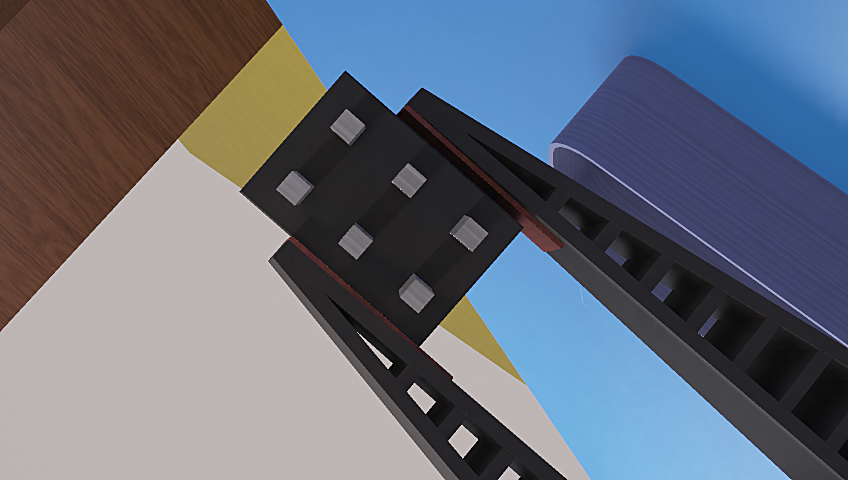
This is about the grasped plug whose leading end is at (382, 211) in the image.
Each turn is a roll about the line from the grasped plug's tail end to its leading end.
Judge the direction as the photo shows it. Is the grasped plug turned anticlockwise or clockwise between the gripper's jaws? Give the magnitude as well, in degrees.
0 deg

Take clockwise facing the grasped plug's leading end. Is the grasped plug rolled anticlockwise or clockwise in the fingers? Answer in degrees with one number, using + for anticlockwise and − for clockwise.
0
